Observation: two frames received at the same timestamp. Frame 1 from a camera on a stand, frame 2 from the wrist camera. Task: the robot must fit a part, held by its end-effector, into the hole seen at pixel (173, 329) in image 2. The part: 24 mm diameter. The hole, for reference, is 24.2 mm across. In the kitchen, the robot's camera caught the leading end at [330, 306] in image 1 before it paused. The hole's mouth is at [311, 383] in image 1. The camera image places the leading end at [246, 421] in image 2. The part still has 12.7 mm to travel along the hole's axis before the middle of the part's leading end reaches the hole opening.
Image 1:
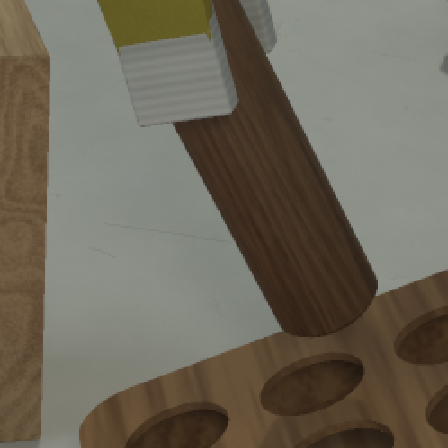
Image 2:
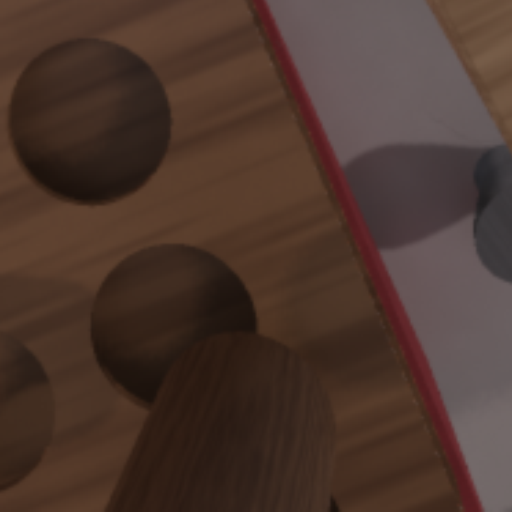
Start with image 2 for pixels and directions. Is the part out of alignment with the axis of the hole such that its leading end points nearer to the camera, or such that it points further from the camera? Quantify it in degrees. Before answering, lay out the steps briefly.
If it were straight, the part would be seen about 26° from end-on
It's seen about 23° from end-on
Its rear end leans 26 - 23 = 3° nearer to the camera, so its leading end points further from the camera
Final answer: 3° further
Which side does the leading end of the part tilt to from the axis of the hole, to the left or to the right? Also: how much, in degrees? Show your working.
Leading end at [246, 421]
20 mm back along its center line: [226, 492]
If it were straight, that would be at [247, 505]
The difference has a component of 21.3 px to the left
At about 8.52 px/mm, that's 21.3 / 8.52 = 2.5 mm
Its rear end leans asin(2.5 / 20) = 7° that way, so its leading end points to the right
Final answer: 7° right
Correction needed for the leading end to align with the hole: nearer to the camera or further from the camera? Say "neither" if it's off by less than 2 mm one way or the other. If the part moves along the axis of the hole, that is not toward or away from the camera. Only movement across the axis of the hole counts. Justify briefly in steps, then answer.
Image 2: leading end at [246, 421], hole at [173, 329]
Image 1: leading end at [330, 306], hole at [311, 383]
Let g be the gap along the axis, d the offset away from image 2's camera, and s the offset to the right in image 2
s ≈ 10.6 mm
In image 2 it looks 9.7 mm out along the axis: 0.39 g + 0.92 d - 0.06 s = 9.7
In image 1 it looks 14.5 mm out along the axis: 0.87 g - 0.21 d + 0.45 s = 14.5
Solving: g = 12.6 mm, d = 5.9 mm
Final answer: nearer
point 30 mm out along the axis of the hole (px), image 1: [269, 270]
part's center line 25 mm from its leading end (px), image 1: [286, 220]
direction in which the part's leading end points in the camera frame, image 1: [0.39, 0.77, 0.51]
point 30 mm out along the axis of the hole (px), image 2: [162, 434]
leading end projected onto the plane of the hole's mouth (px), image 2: [245, 377]
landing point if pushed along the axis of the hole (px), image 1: [347, 353]
